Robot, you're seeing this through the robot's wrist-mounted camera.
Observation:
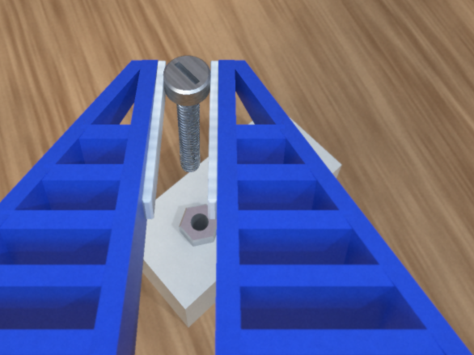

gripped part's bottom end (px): [190, 163]
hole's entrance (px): [199, 222]
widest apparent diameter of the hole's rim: 18 px
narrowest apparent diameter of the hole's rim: 17 px
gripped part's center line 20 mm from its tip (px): [188, 110]
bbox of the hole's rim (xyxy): [190, 213, 208, 230]
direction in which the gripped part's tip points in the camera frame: [-0.03, 0.59, 0.81]
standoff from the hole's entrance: 42.9 mm
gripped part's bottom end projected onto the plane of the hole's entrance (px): [195, 235]
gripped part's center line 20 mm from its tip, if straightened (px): [186, 114]
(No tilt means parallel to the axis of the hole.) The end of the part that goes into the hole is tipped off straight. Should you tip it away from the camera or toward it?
away
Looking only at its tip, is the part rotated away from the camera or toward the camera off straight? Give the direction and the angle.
Toward the camera, 2°
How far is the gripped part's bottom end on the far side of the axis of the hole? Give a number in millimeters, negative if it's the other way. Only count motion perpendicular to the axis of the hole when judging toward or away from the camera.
-3.5
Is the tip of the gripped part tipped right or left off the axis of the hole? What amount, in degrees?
1 deg left
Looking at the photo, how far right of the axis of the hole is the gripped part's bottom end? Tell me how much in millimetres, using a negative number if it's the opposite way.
-1.3
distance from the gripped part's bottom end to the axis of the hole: 3.7 mm
